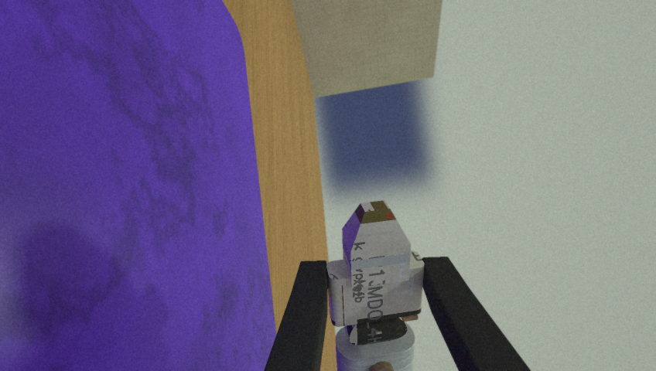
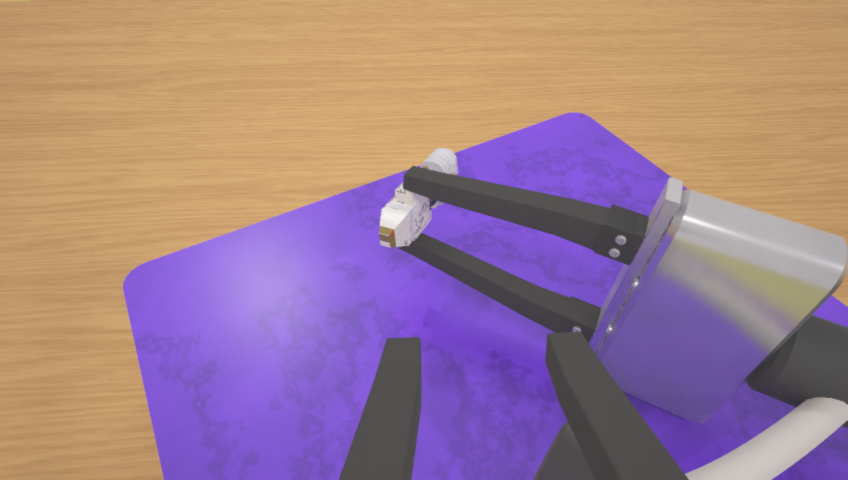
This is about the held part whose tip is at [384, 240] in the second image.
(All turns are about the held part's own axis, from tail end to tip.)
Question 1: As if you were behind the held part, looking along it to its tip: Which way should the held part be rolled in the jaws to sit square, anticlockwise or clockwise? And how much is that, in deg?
9.1° anticlockwise

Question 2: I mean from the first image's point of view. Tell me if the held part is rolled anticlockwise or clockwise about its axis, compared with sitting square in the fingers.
anticlockwise
